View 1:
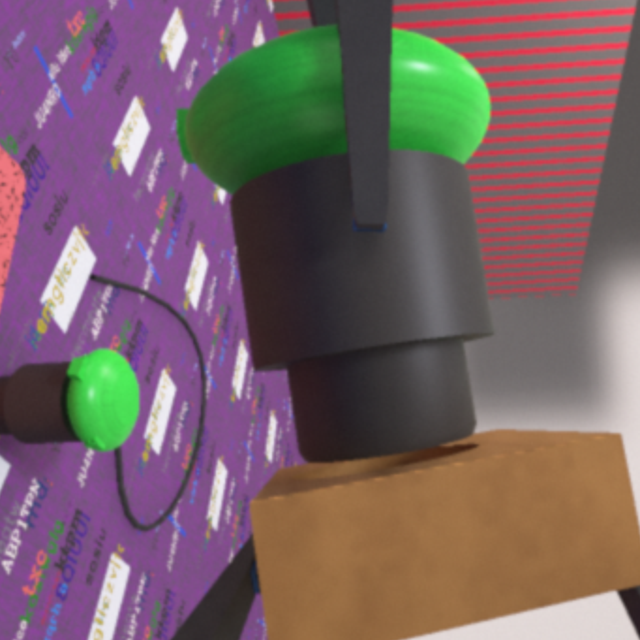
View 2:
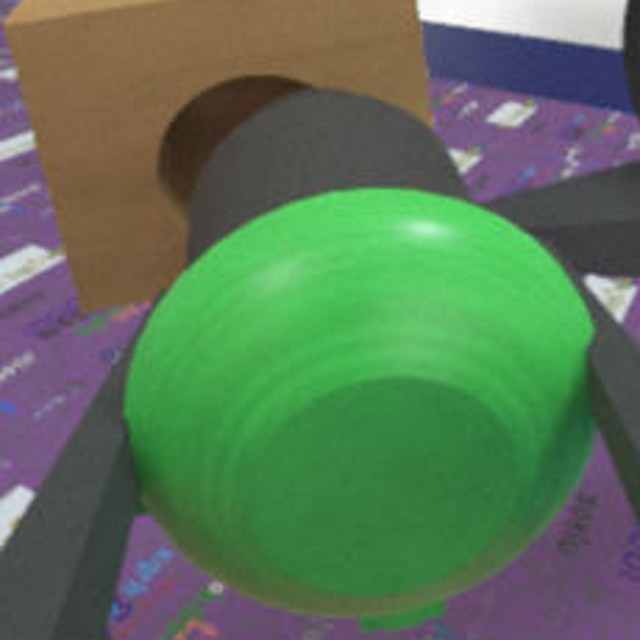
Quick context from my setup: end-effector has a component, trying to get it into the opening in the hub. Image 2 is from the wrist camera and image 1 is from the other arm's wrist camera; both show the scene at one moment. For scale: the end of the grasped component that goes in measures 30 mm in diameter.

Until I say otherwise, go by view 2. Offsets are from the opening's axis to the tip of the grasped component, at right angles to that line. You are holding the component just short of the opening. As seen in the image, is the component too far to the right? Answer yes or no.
Yes
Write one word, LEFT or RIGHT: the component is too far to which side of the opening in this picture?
RIGHT
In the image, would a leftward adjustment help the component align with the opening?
Yes
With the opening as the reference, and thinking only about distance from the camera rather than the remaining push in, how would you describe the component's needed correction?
Further from the camera
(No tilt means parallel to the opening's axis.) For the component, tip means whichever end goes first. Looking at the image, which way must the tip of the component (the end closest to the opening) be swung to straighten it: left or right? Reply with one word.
right
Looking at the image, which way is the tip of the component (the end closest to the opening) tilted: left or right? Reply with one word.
left
